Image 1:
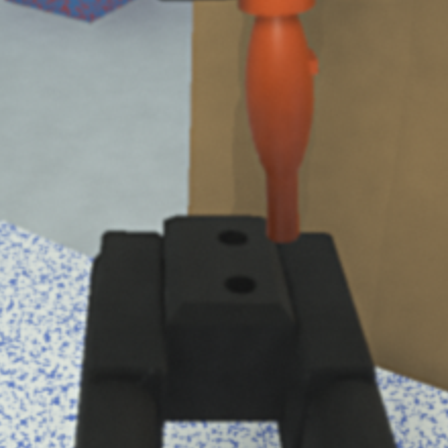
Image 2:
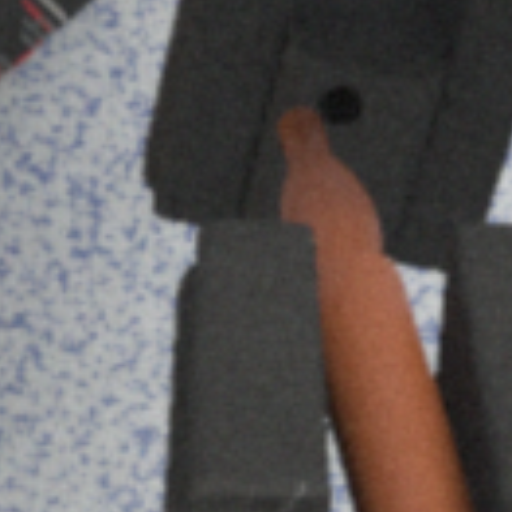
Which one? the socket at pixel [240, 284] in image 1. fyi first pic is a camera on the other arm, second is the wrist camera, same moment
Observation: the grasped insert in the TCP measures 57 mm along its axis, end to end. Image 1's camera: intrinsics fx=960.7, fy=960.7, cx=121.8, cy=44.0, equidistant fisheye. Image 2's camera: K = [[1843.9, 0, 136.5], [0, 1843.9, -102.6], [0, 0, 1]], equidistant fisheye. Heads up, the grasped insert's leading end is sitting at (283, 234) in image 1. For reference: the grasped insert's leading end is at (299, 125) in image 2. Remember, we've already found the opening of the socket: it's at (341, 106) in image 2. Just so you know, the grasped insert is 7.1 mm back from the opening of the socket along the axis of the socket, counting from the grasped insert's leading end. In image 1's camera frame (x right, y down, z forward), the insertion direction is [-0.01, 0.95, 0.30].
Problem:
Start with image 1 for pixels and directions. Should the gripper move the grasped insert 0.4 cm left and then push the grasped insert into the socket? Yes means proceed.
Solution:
No. Tilt the grasped insert's rear end 5.7° right and 2.4° farther from the camera, pivoting on its leading end. Then make that move, and guide it straight in.

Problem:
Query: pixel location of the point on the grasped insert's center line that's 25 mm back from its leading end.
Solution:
(276, 18)

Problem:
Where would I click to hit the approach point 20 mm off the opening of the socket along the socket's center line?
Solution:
(252, 123)

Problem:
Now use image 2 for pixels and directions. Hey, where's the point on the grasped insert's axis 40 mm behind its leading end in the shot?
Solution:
(382, 407)

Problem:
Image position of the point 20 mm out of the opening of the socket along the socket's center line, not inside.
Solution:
(353, 222)

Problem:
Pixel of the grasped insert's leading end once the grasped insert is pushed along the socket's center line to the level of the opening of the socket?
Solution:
(297, 87)

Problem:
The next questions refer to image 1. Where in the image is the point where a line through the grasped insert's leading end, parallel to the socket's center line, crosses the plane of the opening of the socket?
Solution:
(277, 288)
